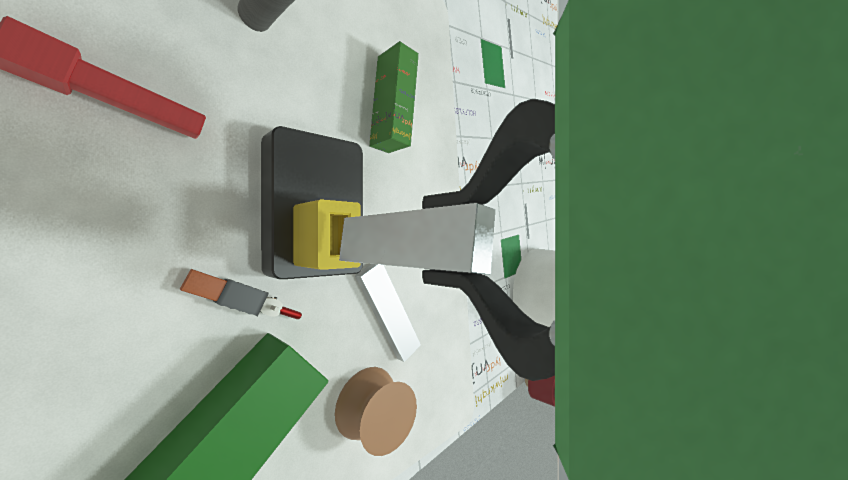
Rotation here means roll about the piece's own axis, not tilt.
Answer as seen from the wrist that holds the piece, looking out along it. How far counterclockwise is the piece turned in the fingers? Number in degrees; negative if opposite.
-8

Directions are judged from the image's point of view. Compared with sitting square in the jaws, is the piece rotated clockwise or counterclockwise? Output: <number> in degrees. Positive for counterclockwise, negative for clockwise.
-8
